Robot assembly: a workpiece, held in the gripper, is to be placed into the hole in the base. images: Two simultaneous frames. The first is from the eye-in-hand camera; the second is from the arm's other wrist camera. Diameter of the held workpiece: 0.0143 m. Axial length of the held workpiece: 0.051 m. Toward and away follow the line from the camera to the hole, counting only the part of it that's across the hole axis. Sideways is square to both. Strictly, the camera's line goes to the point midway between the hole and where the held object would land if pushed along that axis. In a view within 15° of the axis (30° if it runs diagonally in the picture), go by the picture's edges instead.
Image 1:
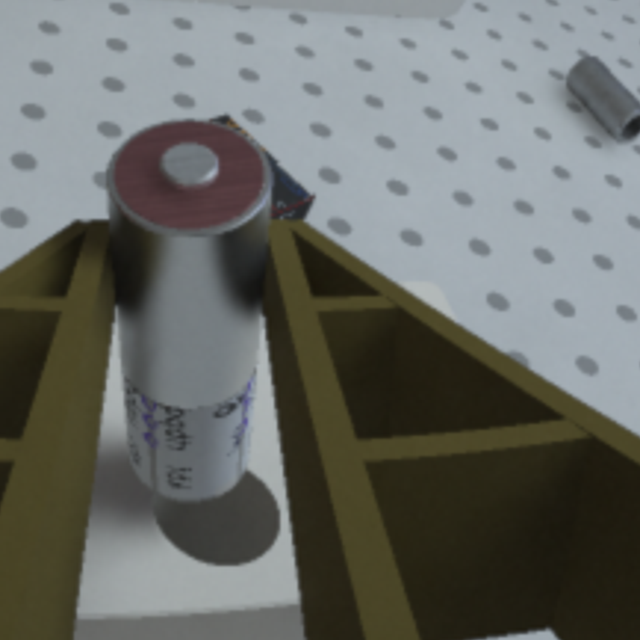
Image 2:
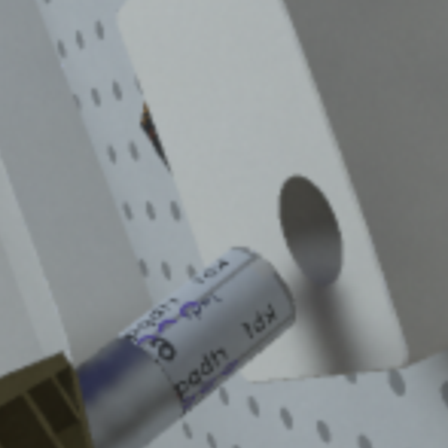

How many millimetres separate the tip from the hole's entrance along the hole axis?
8.3 mm
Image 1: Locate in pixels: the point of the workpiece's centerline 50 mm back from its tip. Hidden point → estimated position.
(189, 171)
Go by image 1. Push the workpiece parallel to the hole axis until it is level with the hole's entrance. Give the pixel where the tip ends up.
(170, 486)
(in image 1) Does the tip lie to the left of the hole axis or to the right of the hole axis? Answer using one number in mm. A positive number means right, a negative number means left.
-6.6
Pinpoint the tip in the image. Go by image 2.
(262, 286)
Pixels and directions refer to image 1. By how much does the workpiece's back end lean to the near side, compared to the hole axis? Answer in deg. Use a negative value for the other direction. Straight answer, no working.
12
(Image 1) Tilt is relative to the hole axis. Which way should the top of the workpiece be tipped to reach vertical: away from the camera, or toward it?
away
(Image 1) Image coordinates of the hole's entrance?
(217, 510)
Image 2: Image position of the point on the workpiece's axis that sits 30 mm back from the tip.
(105, 411)
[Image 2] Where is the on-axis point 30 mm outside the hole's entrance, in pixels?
(124, 294)
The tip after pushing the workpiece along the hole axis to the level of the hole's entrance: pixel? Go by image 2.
(309, 269)
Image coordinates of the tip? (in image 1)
(189, 452)
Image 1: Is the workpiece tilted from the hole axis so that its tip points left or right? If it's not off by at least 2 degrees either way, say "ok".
right
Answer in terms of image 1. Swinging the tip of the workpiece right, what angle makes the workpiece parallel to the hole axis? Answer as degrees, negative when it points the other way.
-12
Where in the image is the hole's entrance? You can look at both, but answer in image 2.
(309, 230)
